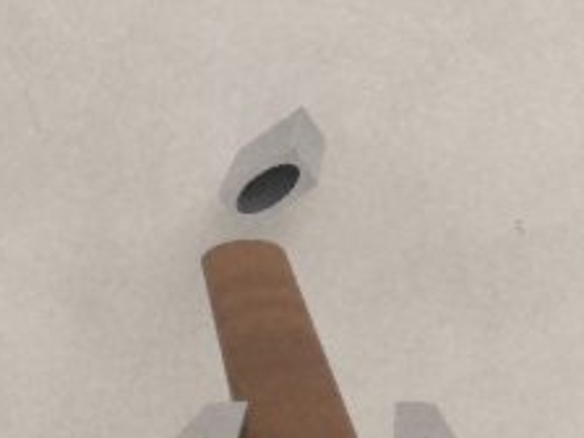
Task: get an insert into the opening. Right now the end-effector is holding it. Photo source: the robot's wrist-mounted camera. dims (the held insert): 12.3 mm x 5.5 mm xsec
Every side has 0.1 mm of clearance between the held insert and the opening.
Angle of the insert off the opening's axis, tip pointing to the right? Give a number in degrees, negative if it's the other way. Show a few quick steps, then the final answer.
Tip at (243, 258)
50 mm back along its center line: (290, 411)
If it were straight, that would be at (195, 399)
The difference has a component of 93.9 px to the right
At about 9.05 px/mm, that's 93.9 / 9.05 = 10.4 mm
Its tail end leans asin(10.4 / 50) = 12° that way, so its tip points to the left
Final answer: -12

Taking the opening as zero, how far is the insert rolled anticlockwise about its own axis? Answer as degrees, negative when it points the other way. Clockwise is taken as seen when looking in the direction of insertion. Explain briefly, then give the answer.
Across its tip, its midline runs from (201, 261) to (285, 255)
Matched to the opening, that would run from (209, 284) to (278, 232)
So it's rolled about 35° clockwise
Final answer: -35

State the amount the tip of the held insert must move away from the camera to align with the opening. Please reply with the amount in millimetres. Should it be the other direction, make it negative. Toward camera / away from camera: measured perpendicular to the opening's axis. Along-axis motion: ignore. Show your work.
Tip at (243, 258), opening at (267, 188)
Gap along the axis ≈ 37.7 mm
Pushed straight in, it lands at (267, 189)
Its miss has a component of 0.2 px further from the camera
Scale that way ≈ 5.94 px/mm
Offset = 0.2 / 5.94 = 0.0 mm
Final answer: 0.0

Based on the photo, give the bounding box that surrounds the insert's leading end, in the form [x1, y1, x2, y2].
[201, 239, 285, 277]

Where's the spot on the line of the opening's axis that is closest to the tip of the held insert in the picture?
(244, 258)
